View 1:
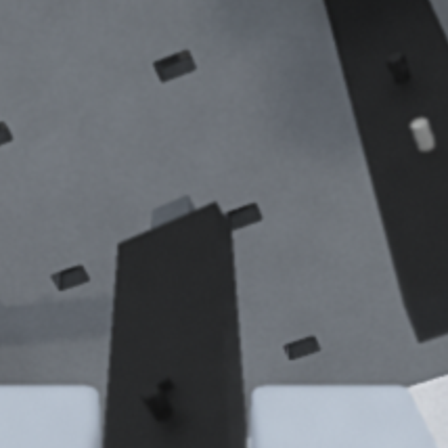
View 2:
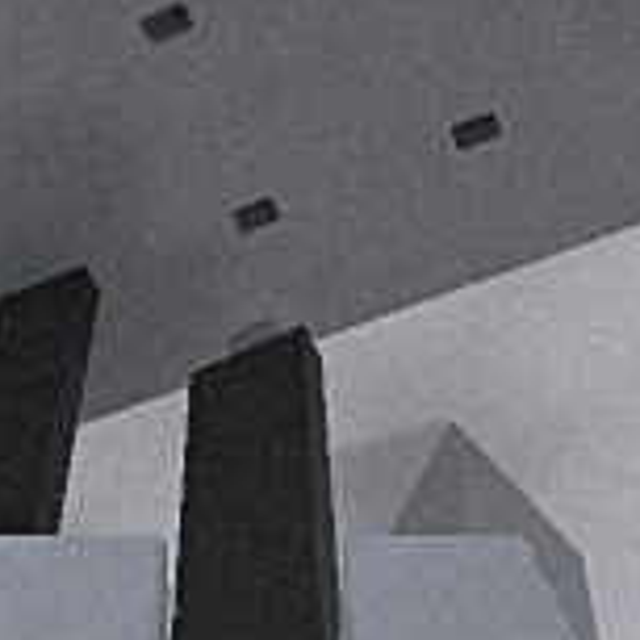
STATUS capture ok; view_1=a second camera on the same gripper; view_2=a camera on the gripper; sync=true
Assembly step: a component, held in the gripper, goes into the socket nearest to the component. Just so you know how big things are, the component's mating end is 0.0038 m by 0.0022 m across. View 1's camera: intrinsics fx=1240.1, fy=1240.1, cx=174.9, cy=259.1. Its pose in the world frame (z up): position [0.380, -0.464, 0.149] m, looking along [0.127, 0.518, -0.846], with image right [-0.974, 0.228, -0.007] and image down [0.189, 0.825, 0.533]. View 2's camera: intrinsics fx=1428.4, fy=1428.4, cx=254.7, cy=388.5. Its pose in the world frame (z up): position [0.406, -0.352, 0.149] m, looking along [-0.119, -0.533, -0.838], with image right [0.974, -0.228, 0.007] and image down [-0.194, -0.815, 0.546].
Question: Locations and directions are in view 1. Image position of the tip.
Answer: x=174, y=210
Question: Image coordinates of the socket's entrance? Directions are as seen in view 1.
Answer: x=174, y=66
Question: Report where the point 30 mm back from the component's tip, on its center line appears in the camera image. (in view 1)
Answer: x=174, y=424
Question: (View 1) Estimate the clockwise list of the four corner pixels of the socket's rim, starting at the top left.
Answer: x=151, y=62, x=188, y=48, x=197, y=69, x=161, y=83
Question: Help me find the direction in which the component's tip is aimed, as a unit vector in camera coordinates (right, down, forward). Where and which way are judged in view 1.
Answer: [0.00, -0.54, 0.84]
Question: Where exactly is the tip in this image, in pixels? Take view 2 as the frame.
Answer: x=255, y=335
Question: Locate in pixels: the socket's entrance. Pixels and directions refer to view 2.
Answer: x=255, y=215
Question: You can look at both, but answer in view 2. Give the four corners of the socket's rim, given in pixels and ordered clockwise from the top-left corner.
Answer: x=229, y=211, x=271, y=195, x=281, y=219, x=240, y=234
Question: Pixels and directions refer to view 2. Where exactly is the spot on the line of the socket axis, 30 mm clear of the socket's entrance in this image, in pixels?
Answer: x=258, y=385
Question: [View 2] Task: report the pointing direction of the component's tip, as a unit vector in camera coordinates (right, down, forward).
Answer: [0.00, -0.54, 0.84]
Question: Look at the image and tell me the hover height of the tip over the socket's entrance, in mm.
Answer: 26.8 mm
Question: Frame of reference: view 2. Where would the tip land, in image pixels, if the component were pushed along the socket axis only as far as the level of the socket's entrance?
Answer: x=253, y=190
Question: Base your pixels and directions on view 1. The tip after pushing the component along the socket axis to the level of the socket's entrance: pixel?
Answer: x=176, y=88
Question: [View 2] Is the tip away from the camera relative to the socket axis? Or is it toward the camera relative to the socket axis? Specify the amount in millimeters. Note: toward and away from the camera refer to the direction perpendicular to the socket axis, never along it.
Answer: Toward, 2.7 mm
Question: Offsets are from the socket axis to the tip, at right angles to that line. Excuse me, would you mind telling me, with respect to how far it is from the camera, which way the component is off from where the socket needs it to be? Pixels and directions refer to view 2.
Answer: Too near the camera
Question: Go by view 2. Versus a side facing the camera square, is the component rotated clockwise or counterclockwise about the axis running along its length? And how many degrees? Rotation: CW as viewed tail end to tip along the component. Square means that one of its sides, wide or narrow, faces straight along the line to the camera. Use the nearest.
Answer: Hard to tell from this view: somewhere between 12 degrees counterclockwise and 39 degrees counterclockwise. A closer look or another angle would help.
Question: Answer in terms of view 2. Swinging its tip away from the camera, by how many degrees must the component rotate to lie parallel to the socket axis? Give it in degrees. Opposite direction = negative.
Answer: 0
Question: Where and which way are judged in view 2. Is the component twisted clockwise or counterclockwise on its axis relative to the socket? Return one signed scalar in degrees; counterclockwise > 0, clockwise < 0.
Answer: 4
